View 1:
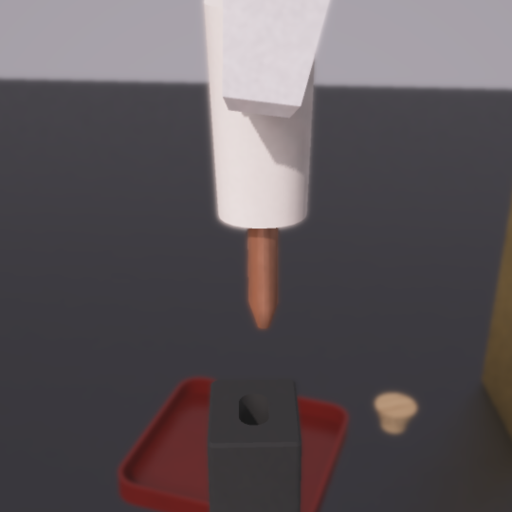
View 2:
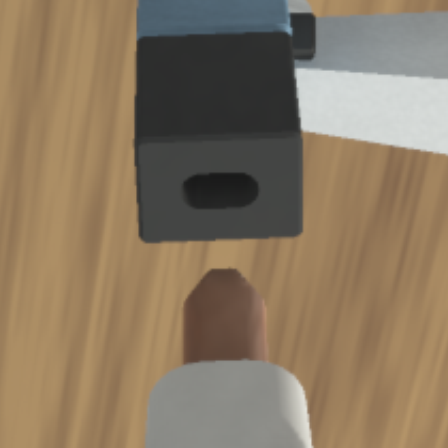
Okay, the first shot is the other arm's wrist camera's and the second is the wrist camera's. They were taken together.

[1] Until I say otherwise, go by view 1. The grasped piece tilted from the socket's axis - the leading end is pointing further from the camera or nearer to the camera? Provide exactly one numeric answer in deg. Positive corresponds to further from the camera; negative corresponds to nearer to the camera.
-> 0
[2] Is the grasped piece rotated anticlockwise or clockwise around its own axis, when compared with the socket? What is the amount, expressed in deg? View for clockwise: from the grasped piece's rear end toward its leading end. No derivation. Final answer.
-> 0 degrees
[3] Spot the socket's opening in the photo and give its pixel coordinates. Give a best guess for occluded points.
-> (253, 409)
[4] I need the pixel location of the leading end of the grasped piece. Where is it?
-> (263, 323)
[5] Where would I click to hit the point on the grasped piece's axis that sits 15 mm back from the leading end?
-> (262, 208)
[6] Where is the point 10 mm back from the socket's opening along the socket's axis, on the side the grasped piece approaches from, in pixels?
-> (253, 341)
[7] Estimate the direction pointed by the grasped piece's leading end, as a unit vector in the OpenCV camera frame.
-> [0.01, 0.91, 0.41]
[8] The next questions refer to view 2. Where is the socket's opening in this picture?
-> (219, 190)
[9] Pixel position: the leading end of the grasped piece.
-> (222, 275)
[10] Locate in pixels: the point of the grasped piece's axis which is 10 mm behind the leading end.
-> (225, 364)
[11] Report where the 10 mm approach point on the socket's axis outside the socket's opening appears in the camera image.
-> (222, 267)
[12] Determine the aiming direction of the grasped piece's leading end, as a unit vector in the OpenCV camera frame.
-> [-0.03, -0.46, 0.89]
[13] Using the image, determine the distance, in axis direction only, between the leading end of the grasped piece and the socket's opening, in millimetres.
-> 13
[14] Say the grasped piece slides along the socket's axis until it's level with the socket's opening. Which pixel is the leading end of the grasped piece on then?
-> (218, 179)
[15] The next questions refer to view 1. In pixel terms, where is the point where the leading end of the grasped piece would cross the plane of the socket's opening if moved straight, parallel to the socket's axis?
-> (263, 408)
